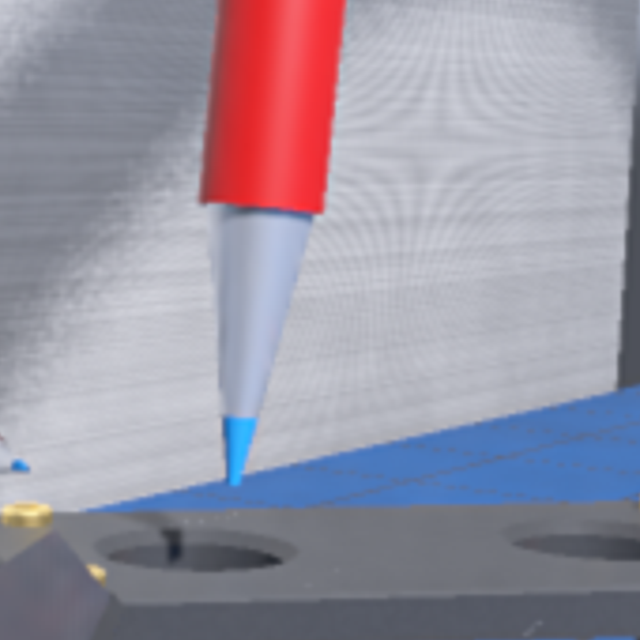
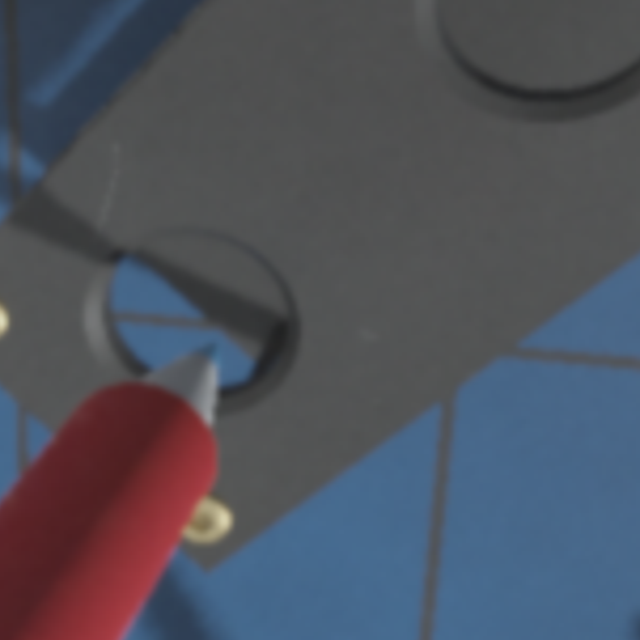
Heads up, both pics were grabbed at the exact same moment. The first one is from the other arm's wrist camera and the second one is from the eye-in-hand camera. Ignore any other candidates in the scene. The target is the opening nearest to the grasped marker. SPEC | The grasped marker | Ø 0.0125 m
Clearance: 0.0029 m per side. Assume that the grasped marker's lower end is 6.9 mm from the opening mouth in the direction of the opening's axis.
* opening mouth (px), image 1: (194, 548)
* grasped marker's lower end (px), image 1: (233, 484)
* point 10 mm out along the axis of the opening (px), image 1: (196, 451)
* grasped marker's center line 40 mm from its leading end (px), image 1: (273, 78)
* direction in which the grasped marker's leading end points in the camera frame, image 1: [-0.09, 0.99, 0.10]
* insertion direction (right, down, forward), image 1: [-0.01, 0.98, 0.18]
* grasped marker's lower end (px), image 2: (212, 348)
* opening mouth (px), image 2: (189, 324)
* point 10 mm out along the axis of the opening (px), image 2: (163, 367)
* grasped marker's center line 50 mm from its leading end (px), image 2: (59, 565)
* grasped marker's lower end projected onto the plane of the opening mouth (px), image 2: (228, 319)
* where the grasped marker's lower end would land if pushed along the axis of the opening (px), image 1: (231, 552)
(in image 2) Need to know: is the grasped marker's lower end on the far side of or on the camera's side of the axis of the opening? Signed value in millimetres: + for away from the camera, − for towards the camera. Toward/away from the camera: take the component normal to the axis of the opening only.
-2.5
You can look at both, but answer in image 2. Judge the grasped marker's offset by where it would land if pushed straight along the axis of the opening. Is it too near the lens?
Yes
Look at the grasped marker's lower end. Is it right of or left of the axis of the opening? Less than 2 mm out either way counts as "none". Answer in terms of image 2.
right
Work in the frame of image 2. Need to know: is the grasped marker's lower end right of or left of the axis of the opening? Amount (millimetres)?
right, 3.0 mm
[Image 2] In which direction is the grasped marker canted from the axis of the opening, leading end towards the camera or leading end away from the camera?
away
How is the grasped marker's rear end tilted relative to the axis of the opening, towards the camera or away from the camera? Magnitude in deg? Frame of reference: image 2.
towards, 6 deg
